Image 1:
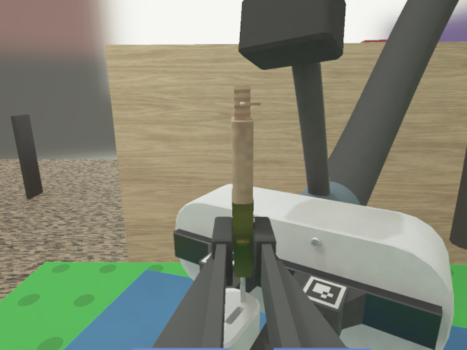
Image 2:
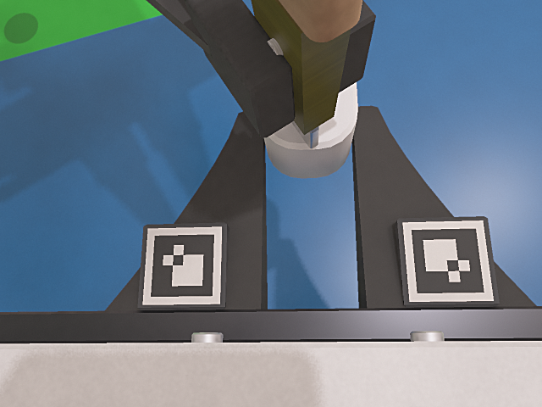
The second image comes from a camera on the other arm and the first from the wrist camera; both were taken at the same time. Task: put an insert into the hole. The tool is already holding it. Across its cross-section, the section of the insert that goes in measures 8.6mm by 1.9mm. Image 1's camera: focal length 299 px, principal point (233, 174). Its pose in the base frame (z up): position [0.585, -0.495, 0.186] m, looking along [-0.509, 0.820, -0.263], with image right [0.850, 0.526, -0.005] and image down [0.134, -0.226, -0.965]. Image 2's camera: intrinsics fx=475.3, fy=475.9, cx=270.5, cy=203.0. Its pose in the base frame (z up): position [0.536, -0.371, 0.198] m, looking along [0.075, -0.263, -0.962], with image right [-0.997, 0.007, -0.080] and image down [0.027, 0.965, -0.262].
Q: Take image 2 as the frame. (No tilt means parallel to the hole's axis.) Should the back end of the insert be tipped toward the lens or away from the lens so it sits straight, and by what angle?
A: Toward the lens, 2°
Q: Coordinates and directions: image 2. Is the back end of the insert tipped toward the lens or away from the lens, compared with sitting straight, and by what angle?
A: Away from the lens, 2°
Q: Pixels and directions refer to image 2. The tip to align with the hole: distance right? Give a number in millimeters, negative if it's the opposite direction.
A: -2
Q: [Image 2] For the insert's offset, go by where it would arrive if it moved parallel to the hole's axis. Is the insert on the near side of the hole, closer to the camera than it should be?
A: Yes
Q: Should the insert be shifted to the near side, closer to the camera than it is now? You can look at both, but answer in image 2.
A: No
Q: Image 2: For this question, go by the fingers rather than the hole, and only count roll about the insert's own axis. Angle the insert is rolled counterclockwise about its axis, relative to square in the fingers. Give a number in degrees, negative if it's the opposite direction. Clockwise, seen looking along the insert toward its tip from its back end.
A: 0
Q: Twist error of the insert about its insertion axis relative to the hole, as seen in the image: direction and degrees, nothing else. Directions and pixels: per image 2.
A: counterclockwise 32°
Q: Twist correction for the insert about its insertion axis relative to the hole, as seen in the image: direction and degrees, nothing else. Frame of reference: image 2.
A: clockwise 32°
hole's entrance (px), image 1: (234, 315)
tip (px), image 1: (242, 295)
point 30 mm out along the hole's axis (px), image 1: (234, 236)
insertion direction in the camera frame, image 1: [0.00, 0.97, 0.25]
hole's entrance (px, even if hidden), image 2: (287, 83)
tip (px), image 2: (303, 130)
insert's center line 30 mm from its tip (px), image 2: (299, 36)
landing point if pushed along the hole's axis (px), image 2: (303, 131)
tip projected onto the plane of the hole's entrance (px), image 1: (242, 295)
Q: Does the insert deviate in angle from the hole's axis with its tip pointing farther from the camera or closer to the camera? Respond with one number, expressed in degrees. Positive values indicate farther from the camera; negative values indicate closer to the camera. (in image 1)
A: 1
